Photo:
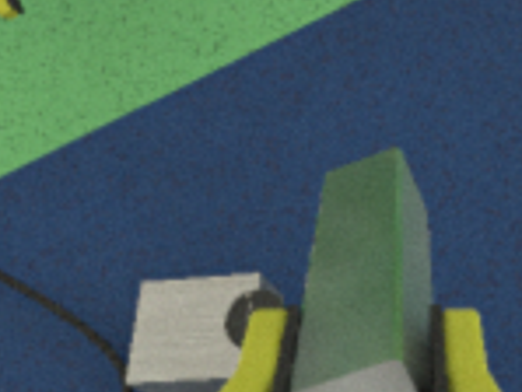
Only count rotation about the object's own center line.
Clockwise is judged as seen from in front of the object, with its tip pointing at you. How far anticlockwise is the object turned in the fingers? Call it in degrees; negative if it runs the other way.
-21.3
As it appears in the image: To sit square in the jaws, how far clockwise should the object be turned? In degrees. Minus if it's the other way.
21.3
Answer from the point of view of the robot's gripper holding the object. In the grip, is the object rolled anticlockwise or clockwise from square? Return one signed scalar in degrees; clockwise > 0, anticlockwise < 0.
-21.3
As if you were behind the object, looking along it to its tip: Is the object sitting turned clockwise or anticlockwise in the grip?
Anticlockwise
